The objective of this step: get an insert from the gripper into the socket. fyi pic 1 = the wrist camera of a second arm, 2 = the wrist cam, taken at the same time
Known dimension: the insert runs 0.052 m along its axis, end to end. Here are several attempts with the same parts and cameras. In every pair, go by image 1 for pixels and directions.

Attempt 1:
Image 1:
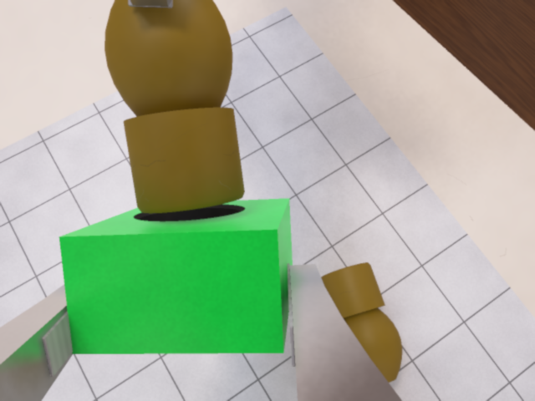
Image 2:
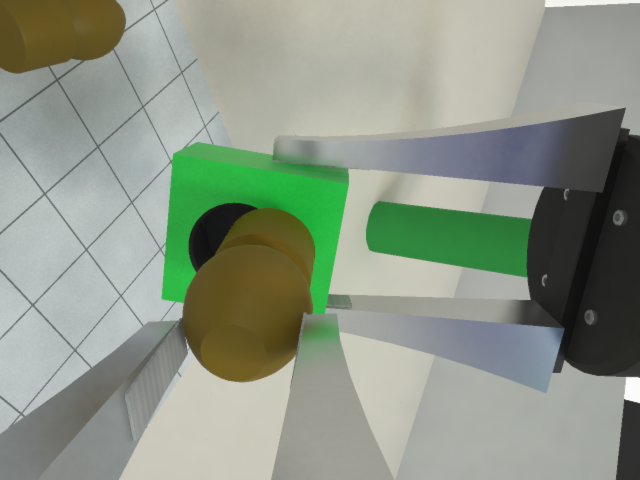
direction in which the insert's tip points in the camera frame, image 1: [0.13, 0.98, 0.12]

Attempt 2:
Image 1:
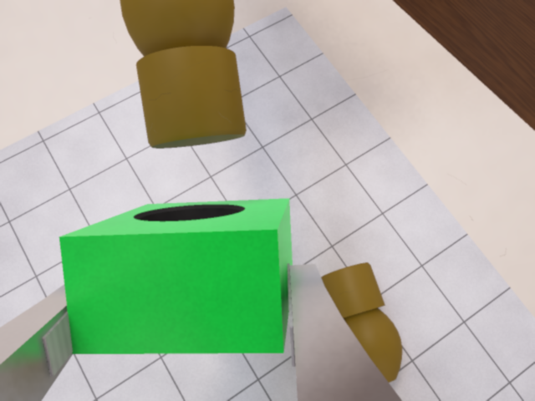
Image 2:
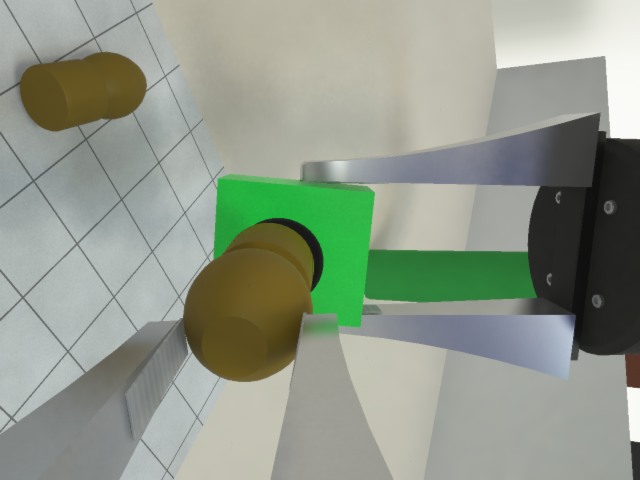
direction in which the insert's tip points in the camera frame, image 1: [0.14, 0.99, 0.07]
